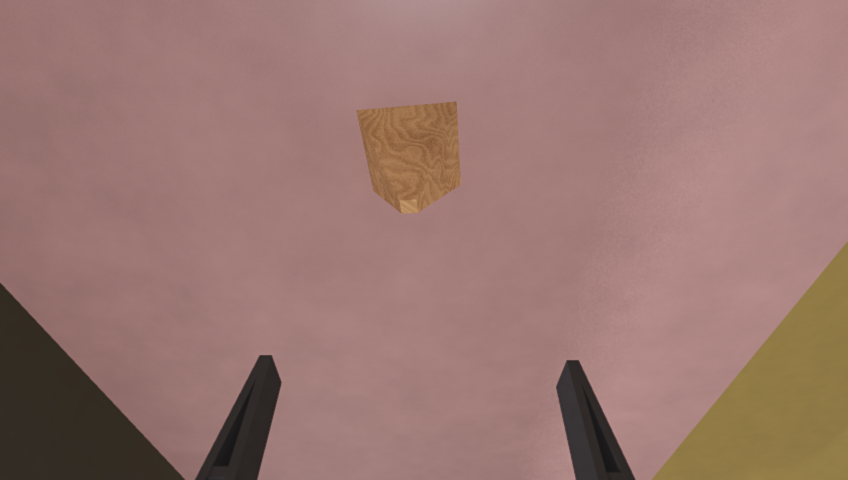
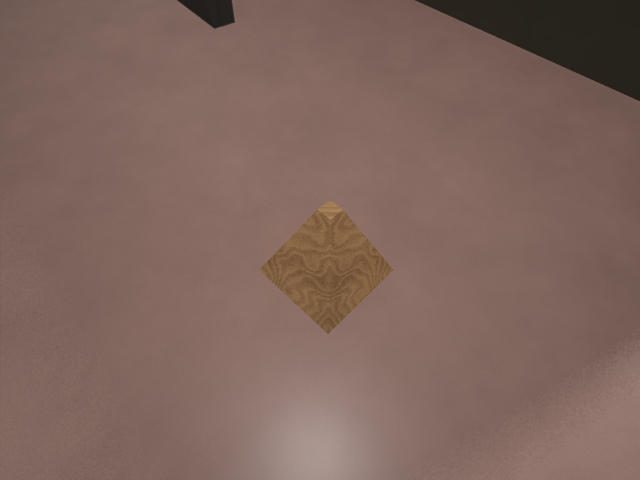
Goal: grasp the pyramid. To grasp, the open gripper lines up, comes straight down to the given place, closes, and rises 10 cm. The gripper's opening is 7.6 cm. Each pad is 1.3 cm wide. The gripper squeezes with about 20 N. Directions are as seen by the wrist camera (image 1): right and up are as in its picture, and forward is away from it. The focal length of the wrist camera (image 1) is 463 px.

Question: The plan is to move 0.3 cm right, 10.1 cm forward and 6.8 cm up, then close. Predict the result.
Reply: It's held firmly, and lifts cleanly.
